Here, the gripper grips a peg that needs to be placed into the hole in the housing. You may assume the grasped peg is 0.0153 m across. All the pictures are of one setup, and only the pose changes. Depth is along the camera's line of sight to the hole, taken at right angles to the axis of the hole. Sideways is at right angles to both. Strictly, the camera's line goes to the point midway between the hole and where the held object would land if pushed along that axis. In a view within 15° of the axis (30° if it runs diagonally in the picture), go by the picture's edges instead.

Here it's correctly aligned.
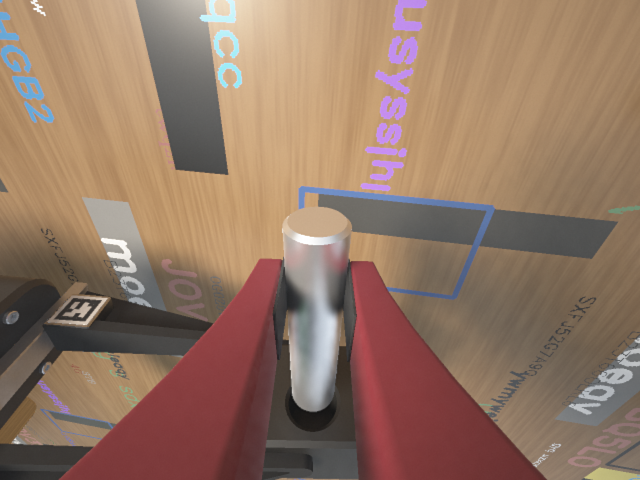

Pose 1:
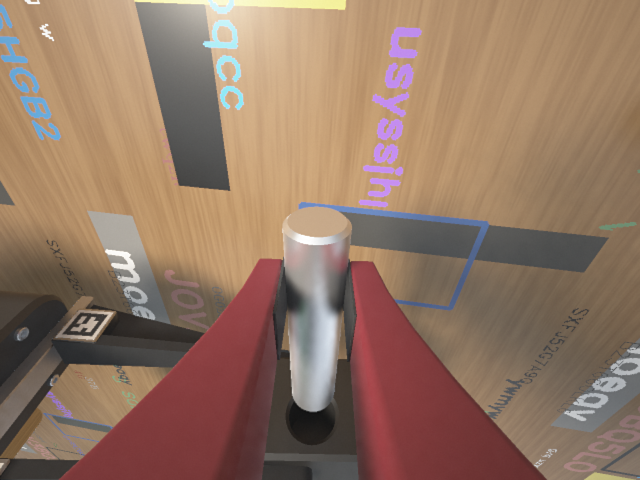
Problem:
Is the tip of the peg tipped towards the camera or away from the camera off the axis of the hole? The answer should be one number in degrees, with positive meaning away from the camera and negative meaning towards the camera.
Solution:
0
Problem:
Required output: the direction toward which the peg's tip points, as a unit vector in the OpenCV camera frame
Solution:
[-0.03, 0.82, 0.57]

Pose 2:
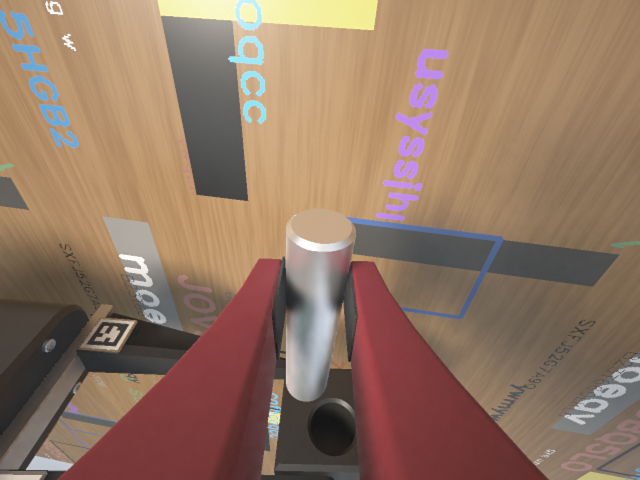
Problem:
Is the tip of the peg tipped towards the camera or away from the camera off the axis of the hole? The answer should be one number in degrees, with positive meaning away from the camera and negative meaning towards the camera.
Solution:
2
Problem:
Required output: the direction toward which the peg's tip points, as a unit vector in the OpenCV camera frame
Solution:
[-0.08, 0.78, 0.62]

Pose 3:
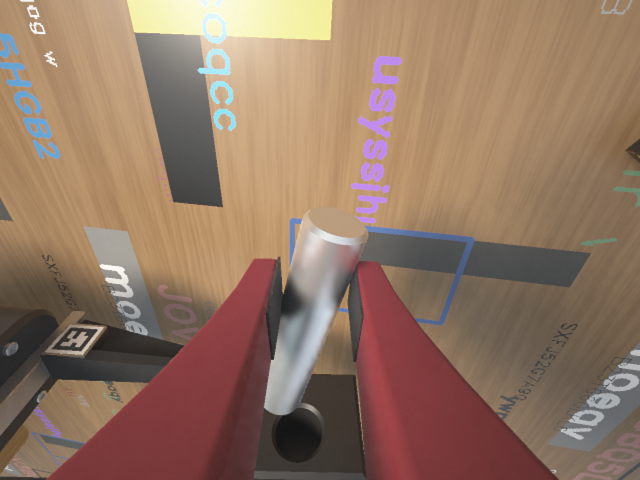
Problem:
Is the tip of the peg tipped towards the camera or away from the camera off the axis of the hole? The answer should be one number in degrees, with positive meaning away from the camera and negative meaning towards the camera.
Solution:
3
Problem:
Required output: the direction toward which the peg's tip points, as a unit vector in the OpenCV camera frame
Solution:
[-0.25, 0.82, 0.52]

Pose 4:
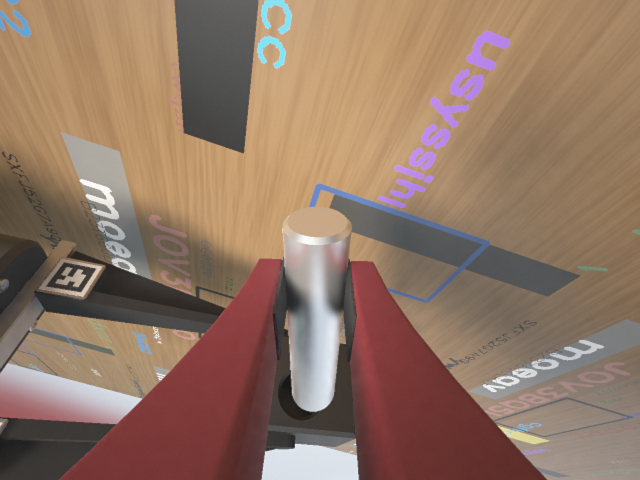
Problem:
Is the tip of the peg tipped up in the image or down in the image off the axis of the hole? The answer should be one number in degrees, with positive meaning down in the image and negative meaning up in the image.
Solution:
13
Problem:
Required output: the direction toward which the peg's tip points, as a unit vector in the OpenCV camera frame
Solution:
[-0.03, 0.82, 0.57]

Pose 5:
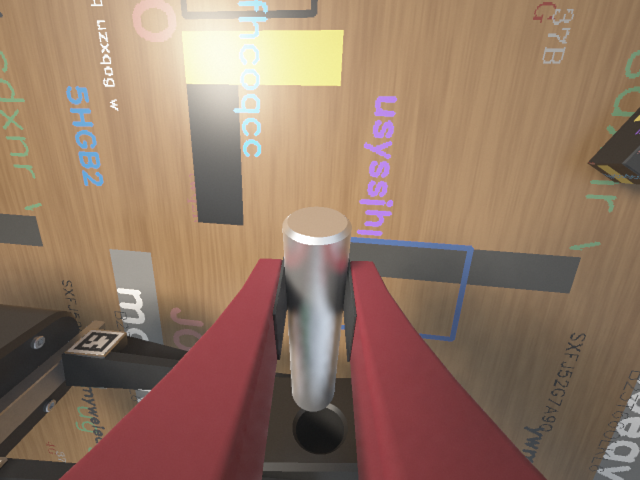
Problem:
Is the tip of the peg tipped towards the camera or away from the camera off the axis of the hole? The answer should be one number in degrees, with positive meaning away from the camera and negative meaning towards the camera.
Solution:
16
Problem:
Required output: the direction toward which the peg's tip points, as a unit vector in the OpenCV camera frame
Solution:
[-0.03, 0.82, 0.57]

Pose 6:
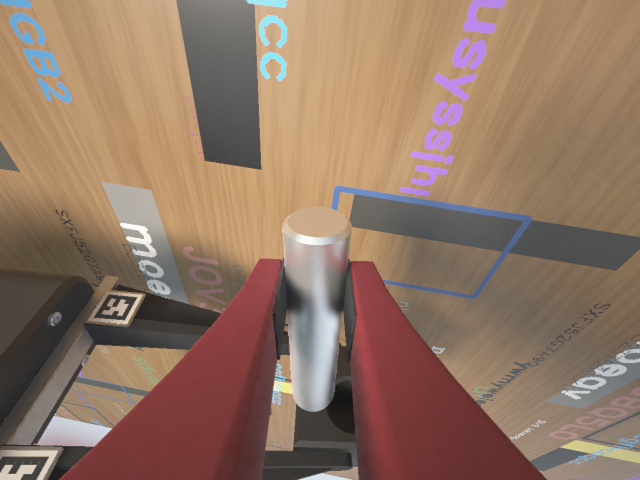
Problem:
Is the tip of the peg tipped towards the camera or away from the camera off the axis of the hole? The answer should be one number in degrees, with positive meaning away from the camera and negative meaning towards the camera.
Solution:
-6
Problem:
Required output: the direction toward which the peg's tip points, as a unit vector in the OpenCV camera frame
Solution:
[-0.03, 0.82, 0.57]

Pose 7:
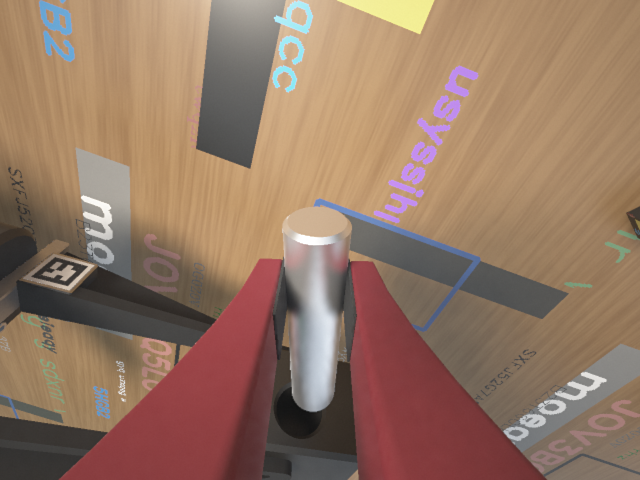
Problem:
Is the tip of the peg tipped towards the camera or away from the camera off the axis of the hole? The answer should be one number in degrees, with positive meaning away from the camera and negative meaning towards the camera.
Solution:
9
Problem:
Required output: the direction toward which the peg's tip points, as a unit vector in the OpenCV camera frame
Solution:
[-0.03, 0.82, 0.57]
